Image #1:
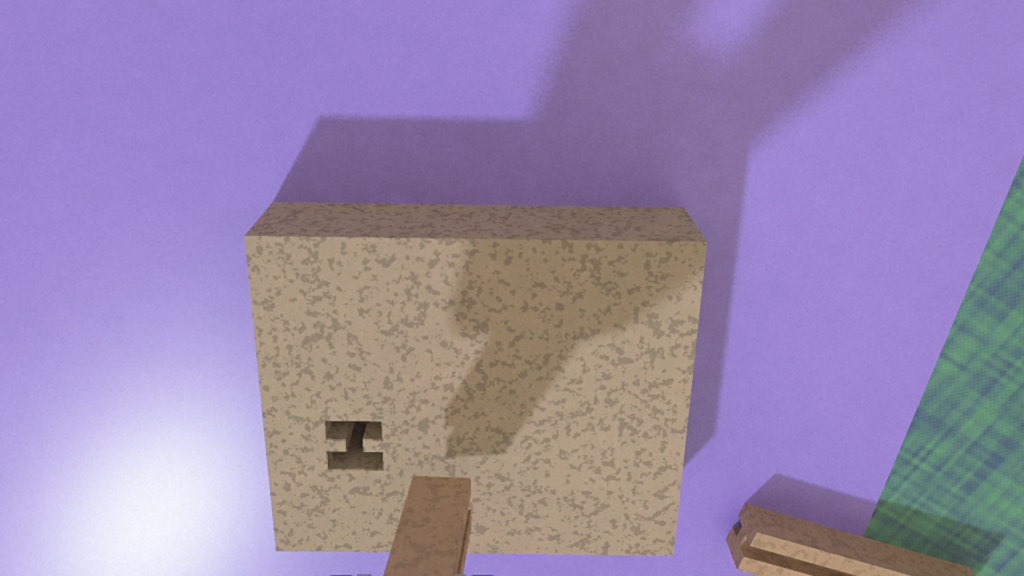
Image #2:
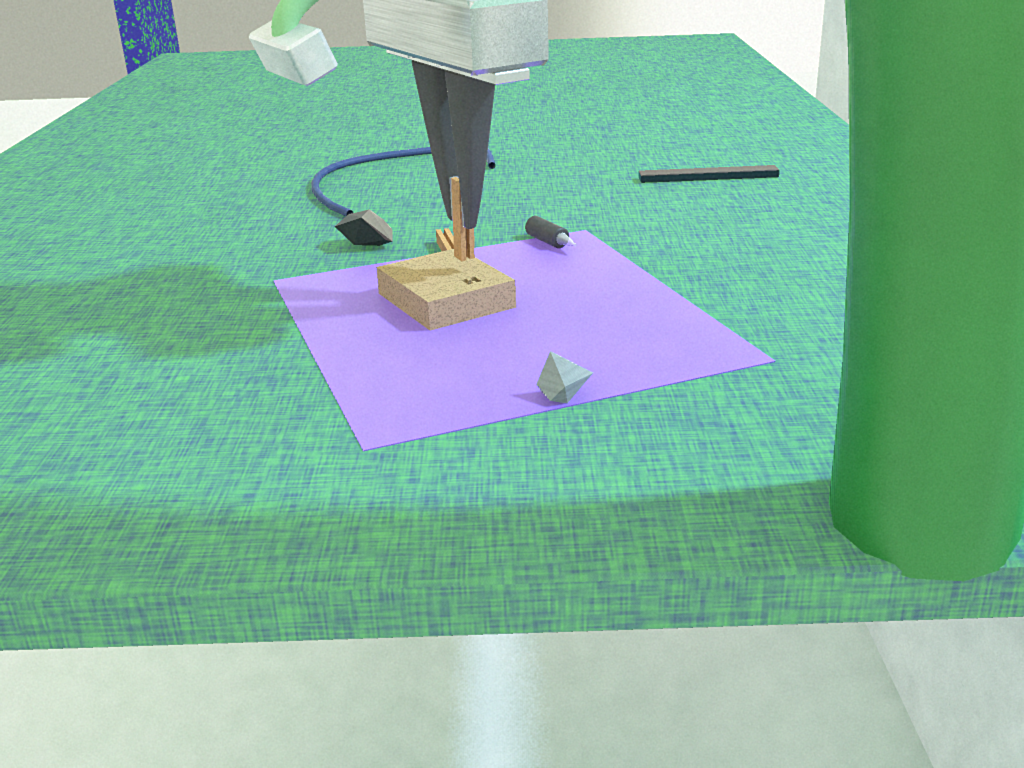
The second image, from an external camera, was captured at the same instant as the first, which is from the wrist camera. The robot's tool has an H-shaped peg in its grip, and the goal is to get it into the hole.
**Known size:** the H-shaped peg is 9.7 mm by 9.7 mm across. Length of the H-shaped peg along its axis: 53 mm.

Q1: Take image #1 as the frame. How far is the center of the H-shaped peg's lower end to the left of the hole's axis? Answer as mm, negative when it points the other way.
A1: -16.7

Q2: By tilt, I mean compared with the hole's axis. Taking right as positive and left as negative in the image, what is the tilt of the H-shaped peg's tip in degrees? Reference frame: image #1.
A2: 4.4°

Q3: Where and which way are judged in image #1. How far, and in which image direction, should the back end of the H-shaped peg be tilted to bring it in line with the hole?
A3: 4.4° to the right

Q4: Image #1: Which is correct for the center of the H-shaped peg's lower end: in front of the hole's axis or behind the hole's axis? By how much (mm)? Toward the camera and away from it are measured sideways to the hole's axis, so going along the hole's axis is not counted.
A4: behind, 1.5 mm

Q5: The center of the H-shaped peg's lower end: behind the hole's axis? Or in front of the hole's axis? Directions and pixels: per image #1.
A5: behind
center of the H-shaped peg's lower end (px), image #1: (442, 501)
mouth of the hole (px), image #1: (354, 445)
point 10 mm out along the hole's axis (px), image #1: (345, 478)
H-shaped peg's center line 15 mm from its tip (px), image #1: (429, 558)
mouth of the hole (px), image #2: (471, 280)
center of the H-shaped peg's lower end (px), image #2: (464, 257)
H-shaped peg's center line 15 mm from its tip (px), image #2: (463, 235)
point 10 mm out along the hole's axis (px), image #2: (470, 265)
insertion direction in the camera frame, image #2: [0.03, 0.89, 0.45]
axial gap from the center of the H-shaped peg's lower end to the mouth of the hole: 9.7 mm
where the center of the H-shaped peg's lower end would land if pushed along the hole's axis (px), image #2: (465, 271)
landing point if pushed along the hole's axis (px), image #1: (445, 469)

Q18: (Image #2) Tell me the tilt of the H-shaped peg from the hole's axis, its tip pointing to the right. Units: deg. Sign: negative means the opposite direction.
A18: -1.3
